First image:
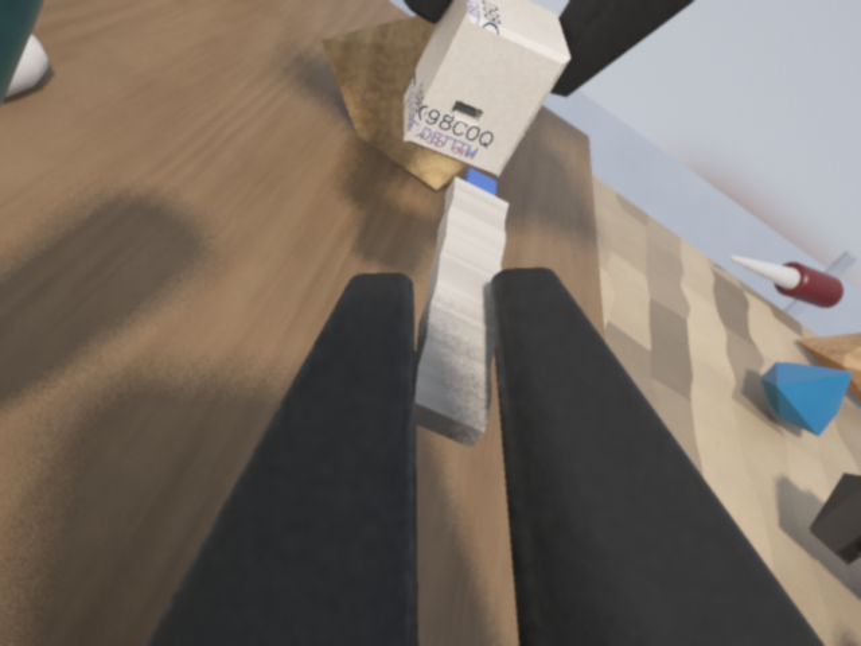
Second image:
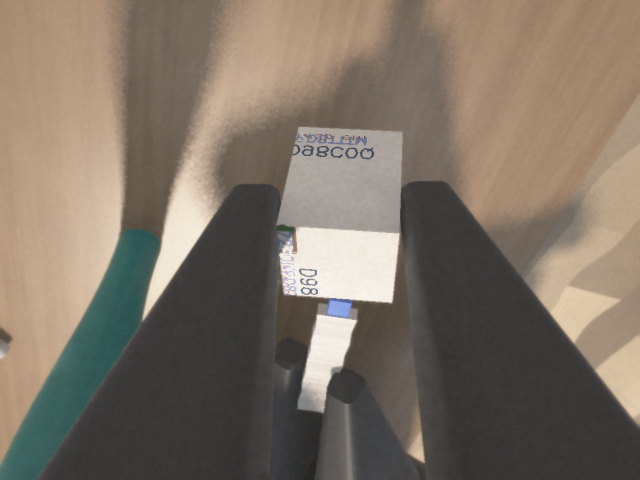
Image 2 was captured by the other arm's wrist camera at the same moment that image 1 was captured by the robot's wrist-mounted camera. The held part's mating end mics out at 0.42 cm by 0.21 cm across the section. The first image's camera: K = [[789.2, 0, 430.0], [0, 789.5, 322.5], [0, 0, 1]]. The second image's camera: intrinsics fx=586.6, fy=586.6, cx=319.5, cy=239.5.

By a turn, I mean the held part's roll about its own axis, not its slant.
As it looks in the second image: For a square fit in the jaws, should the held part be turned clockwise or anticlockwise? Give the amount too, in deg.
clockwise, 28°
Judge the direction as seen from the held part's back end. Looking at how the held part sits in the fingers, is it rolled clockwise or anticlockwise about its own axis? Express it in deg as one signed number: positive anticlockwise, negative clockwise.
-28
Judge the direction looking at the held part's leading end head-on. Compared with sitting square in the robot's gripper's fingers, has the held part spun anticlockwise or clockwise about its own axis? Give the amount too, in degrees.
anticlockwise, 28°
